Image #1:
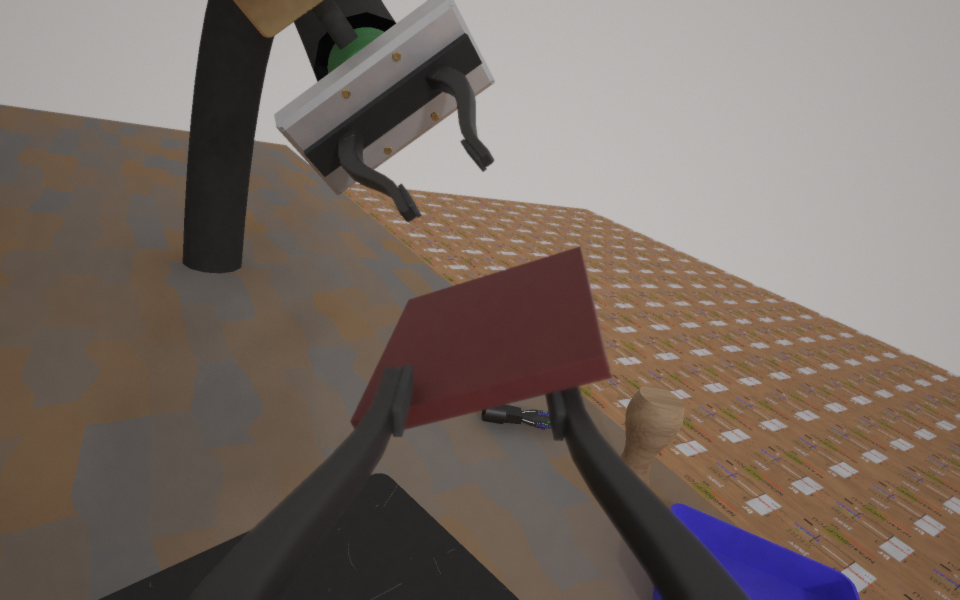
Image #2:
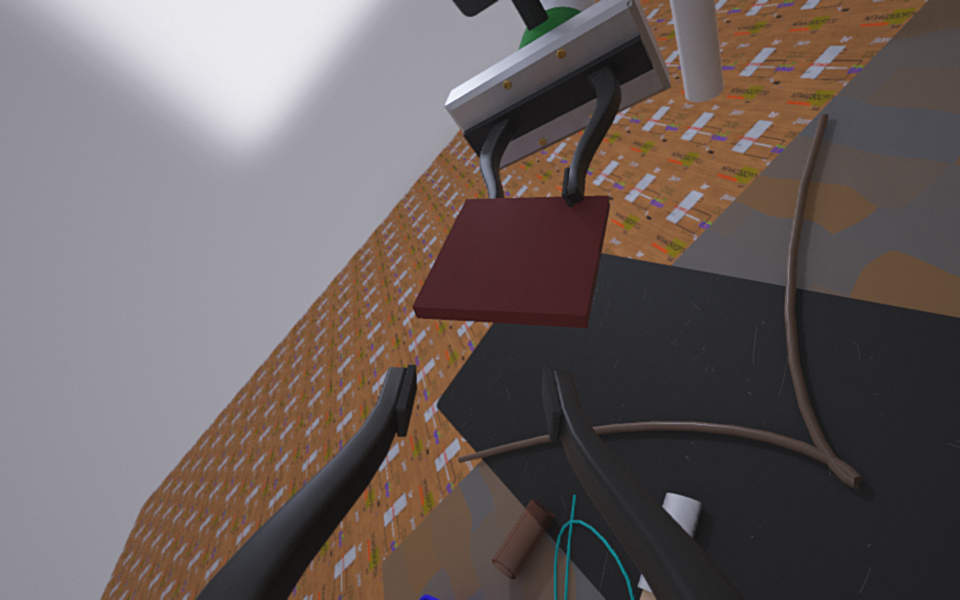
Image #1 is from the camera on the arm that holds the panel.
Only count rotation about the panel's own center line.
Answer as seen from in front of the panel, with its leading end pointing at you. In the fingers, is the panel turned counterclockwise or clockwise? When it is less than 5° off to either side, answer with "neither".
Clockwise
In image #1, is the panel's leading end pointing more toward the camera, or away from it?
Away
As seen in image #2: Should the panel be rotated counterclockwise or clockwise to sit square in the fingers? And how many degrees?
Counterclockwise, 22°
